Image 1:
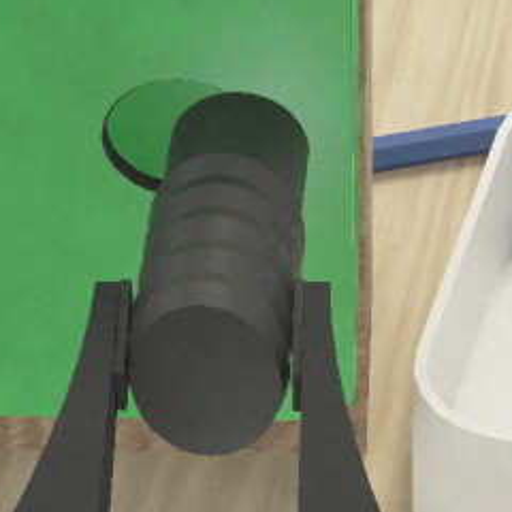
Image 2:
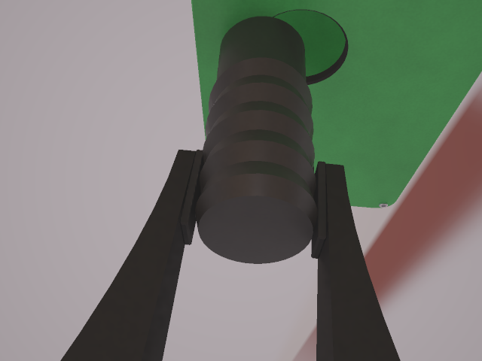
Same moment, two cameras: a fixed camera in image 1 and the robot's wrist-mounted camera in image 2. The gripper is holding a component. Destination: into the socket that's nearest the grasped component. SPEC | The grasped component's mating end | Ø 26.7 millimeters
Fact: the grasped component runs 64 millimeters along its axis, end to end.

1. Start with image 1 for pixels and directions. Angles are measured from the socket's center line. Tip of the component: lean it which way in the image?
Left
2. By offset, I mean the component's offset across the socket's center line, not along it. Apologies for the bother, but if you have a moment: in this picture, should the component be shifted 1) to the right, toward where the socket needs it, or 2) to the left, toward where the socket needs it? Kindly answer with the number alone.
2
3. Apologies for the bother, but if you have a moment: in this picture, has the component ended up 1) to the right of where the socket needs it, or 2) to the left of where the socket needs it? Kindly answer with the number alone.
1
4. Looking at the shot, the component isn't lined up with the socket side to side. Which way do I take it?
Left
